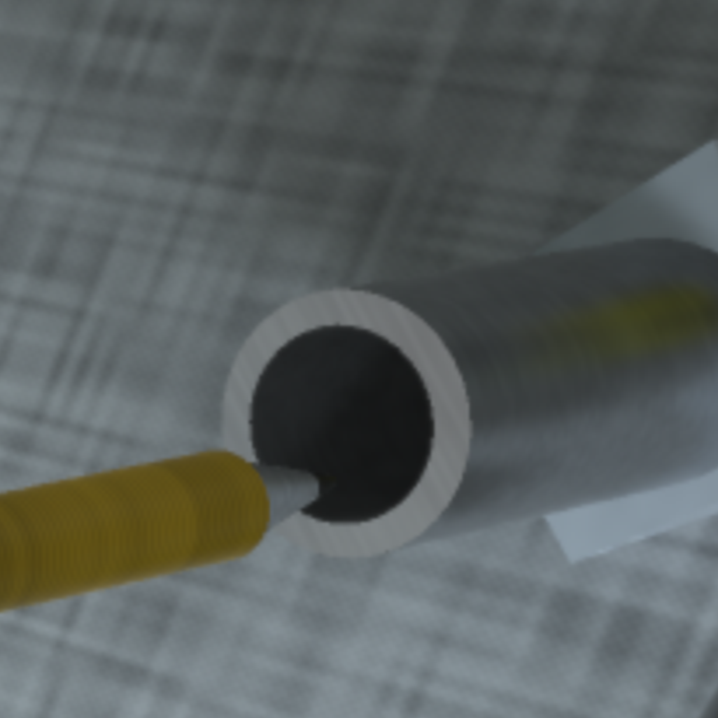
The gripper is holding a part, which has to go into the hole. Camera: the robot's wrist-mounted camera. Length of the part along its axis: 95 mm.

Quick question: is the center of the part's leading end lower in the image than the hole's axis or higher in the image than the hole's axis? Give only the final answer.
Lower

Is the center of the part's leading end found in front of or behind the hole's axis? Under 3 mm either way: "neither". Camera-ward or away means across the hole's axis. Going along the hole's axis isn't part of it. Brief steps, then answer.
Leading end at (331, 481), hole at (336, 425)
Gap along the axis ≈ 8.5 mm
Pushed straight in, it lands at (425, 461)
Its miss has a component of 79.2 px toward the viewer
Scale that way ≈ 13.28 px/mm
Offset = 79.2 / 13.28 = 6.0 mm
Final answer: In front

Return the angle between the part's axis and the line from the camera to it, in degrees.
41°

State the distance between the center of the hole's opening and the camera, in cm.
13.4 cm
